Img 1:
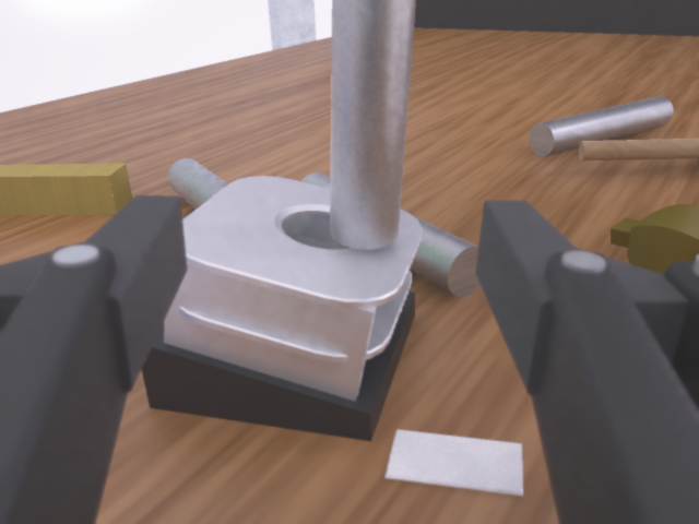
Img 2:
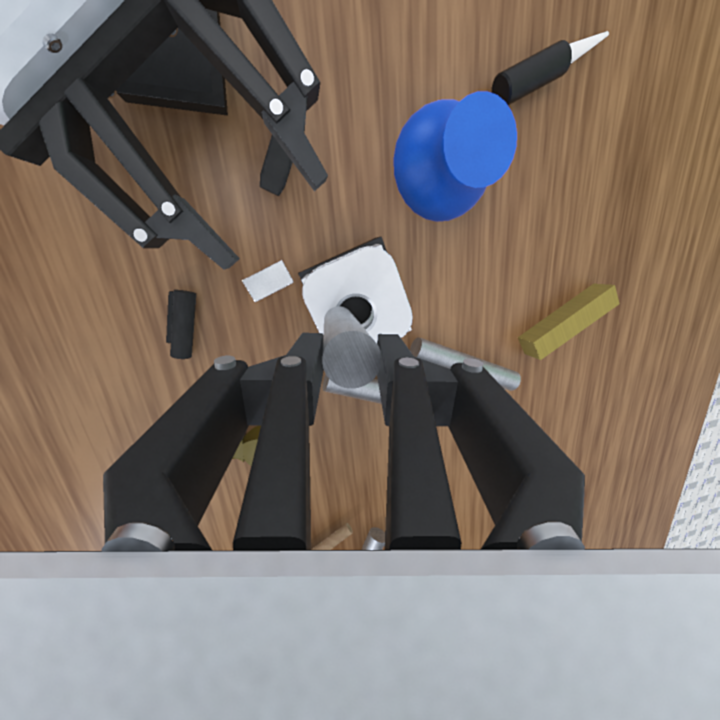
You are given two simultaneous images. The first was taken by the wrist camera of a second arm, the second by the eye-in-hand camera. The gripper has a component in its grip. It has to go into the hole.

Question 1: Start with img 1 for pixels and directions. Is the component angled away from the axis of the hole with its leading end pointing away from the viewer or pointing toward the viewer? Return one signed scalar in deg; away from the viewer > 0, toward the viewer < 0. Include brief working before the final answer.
If it were straight, the component would be seen about 64° from end-on
It's seen about 60° from end-on
Its tail end leans 64 - 60 = 4° toward the viewer, so its leading end points away from the viewer
=> 4
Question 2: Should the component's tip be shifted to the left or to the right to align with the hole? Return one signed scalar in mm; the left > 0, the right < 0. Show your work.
Leading end at [364, 231], hole at [324, 225]
Gap along the axis ≈ 1.7 mm
Pushed straight in, it lands at [362, 237]
Its miss has a component of 40.2 px to the right
Scale that way ≈ 4.01 px/mm
Offset = 40.2 / 4.01 = 10.0 mm
=> 10.0
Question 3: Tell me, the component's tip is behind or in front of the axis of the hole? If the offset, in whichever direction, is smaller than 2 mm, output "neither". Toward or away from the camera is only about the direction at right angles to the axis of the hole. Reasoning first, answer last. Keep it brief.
Img 1: leading end at [364, 231], hole at [324, 225]
Img 2: leading end at [338, 321], hole at [355, 315]
Let g be the gap along the axis, d the offset away from img 1's camera, and s the offset to the right in img 1
s ≈ 10.0 mm
In img 1 it looks 0.1 mm out along the axis: 0.9 g + 0.43 d - 0.01 s = 0.1
In img 2 it looks 1.8 mm out along the axis: 0.24 g + 0.88 d + 0.41 s = 1.8
Solving: g = 1.7 mm, d = -3.1 mm
=> In front
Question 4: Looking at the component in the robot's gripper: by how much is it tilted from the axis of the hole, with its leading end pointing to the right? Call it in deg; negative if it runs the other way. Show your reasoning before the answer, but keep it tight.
Leading end at [364, 231]
50 mm back along its center line: [372, 20]
If it were straight, that would be at [403, 19]
The difference has a component of 30.4 px to the left
At about 4.83 px/mm, that's 30.4 / 4.83 = 6.3 mm
Its tail end leans asin(6.3 / 50) = 7° that way, so its leading end points to the right
=> 7
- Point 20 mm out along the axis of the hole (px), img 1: [335, 150]
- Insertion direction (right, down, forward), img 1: [-0.15, 0.87, 0.48]
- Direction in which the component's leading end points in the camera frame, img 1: [-0.02, 0.84, 0.55]
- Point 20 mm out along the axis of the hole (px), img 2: [357, 324]
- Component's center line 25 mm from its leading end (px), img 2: [340, 327]
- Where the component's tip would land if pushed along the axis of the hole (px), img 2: [338, 320]
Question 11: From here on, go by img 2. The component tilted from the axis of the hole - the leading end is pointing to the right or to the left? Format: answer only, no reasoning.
Left
